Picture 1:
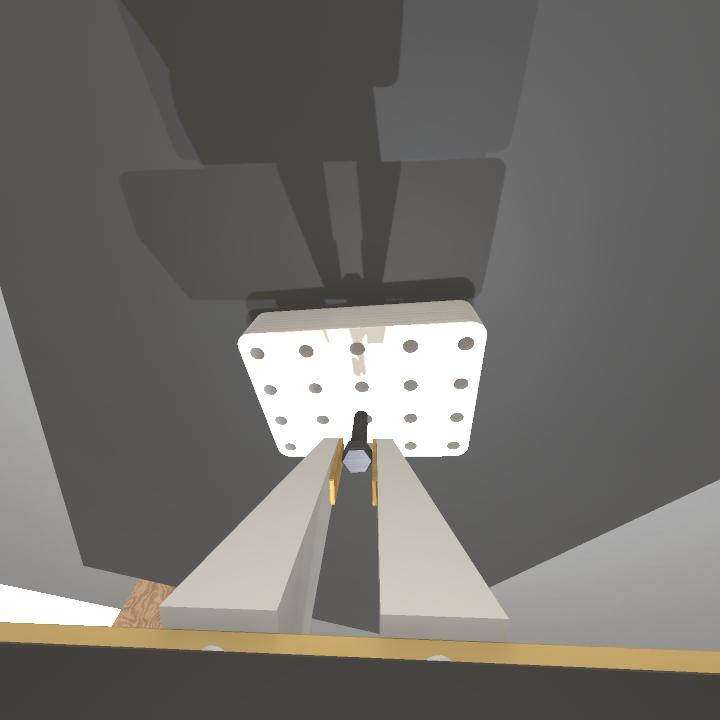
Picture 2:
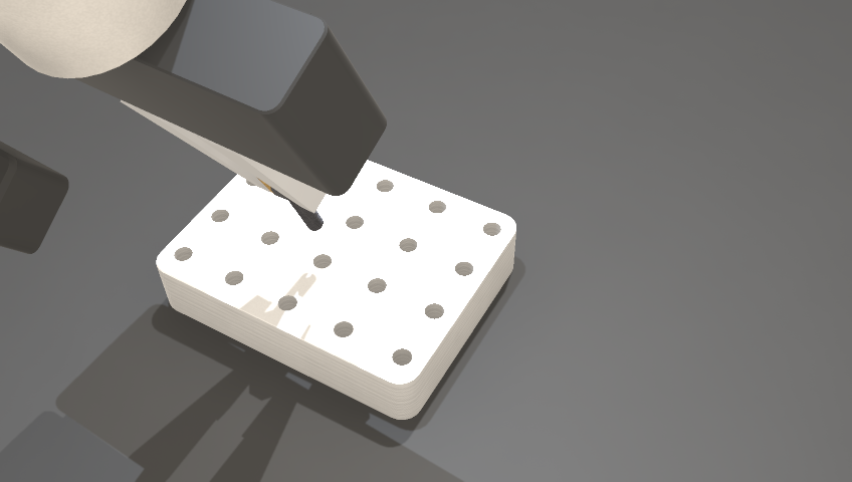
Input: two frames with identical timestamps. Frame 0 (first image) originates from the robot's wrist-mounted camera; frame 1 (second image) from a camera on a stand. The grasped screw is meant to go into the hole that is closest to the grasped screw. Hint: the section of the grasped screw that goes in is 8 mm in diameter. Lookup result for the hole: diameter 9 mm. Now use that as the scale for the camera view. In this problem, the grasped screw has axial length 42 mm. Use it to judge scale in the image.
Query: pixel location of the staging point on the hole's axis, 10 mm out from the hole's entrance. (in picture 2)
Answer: [320, 247]
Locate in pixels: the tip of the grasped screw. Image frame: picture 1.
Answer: [361, 416]
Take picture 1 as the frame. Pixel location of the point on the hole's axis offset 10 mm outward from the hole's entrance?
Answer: [360, 397]
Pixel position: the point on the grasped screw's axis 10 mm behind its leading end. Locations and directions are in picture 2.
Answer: [308, 213]
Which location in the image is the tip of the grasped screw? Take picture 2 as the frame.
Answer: [315, 223]
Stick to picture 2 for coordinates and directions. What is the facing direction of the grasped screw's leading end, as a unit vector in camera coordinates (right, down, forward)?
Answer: [0.22, 0.44, 0.87]
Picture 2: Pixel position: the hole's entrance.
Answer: [322, 261]
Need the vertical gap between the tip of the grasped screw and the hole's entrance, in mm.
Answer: 25.6
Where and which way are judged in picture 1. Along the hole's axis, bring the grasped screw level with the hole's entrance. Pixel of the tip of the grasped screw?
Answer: [363, 387]
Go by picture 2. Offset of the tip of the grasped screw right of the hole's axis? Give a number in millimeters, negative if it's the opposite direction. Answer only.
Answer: -0.5
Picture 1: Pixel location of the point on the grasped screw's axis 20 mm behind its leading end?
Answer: [359, 434]
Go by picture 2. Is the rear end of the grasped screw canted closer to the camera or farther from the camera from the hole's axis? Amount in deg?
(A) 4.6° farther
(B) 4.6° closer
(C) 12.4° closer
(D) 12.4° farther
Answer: C
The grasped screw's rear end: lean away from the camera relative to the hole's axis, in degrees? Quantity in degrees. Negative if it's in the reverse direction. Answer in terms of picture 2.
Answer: -12.4
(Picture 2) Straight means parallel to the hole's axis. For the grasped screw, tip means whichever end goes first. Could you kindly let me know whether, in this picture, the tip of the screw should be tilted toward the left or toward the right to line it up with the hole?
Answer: The tip should be tilted toward the left.
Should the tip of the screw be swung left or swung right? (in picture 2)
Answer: It should be swung left.
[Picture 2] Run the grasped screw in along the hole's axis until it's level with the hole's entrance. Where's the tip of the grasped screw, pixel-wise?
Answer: [321, 259]
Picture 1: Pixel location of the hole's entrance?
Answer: [362, 387]
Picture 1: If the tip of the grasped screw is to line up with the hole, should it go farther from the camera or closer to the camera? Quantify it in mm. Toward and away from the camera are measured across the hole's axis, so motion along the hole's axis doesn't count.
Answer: 0.4 mm closer
